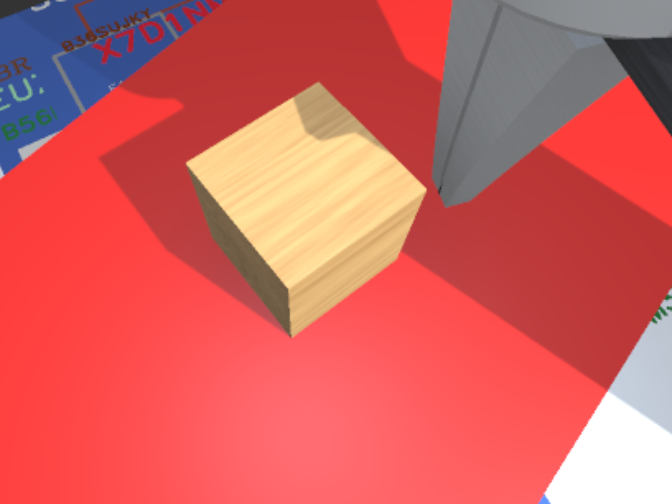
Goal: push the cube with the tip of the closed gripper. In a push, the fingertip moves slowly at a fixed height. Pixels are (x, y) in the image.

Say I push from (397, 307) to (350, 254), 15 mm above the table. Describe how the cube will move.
It slides, and turns counterclockwise by about 10° (seen from above).
